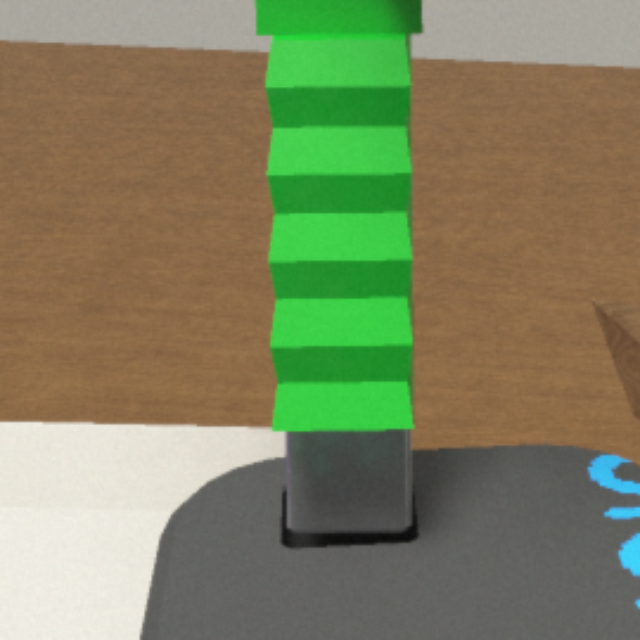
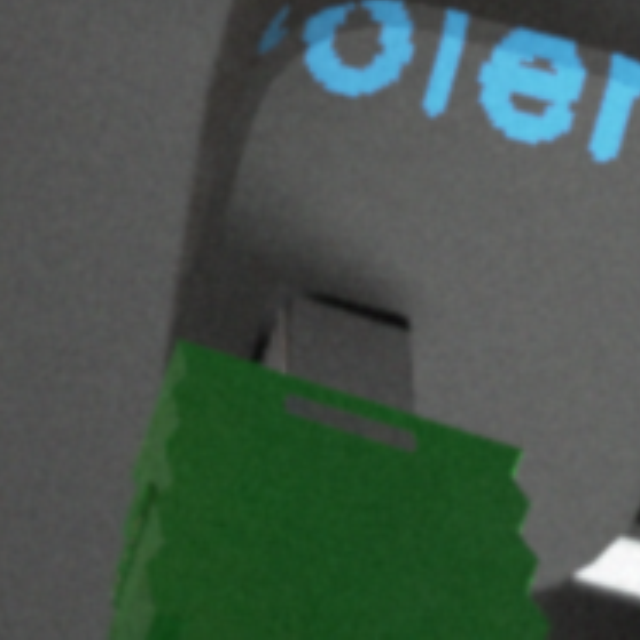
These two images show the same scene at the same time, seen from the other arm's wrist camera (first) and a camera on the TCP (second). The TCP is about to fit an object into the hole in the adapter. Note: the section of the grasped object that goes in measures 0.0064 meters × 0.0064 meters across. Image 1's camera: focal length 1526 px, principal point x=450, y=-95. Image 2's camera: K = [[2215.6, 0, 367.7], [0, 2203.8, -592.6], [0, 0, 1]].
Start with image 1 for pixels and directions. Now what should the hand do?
Roll the object 3° counterclockwise, as seen from its tail end. Then guide it straight in.
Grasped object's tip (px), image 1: x=351, y=502
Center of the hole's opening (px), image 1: x=348, y=510
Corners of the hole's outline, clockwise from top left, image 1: x=283, y=480, x=411, y=475, x=420, y=542, x=279, y=549
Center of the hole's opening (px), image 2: x=324, y=366
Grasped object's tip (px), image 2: x=328, y=370
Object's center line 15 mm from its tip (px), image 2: x=326, y=556
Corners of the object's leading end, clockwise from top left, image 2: x=287, y=290, x=412, y=330, x=370, y=450, x=245, y=410
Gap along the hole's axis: 1 mm
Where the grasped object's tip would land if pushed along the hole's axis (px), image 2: x=328, y=365
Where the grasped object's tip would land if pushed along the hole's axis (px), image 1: x=351, y=512
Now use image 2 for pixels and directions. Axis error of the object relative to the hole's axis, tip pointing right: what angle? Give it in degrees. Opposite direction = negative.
0
